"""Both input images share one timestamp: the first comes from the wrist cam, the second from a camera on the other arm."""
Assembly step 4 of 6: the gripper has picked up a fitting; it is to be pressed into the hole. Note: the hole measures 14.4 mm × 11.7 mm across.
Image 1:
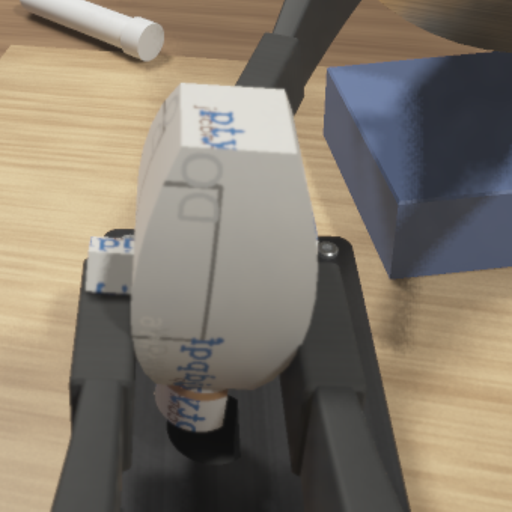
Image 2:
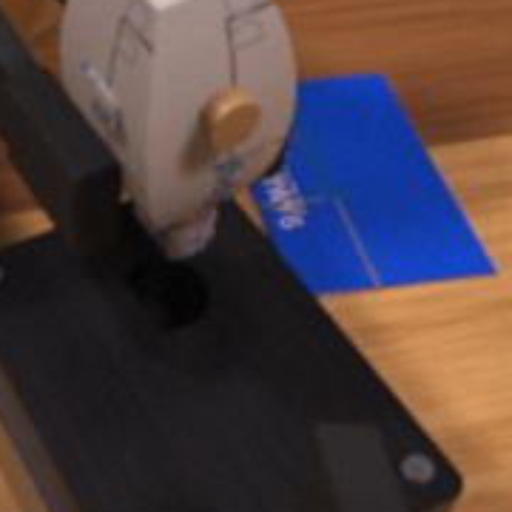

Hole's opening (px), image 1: (211,426)
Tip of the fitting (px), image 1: (196,398)
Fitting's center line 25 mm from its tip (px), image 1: (213,275)
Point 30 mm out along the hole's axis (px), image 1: (221,287)
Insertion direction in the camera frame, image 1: [-0.01, 0.84, 0.55]
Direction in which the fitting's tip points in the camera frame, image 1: [-0.06, 0.83, 0.55]
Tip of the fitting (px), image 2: (172,228)
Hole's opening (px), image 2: (164,293)
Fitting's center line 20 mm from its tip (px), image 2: (173,137)
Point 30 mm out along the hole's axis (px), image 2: (175,162)
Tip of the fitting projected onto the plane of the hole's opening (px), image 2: (168,271)
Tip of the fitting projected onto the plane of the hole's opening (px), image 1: (193,445)
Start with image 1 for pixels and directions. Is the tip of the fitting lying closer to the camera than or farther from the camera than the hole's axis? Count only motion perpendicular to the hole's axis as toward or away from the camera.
Closer
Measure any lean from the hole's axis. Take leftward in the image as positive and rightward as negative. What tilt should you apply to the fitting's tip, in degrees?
-3°
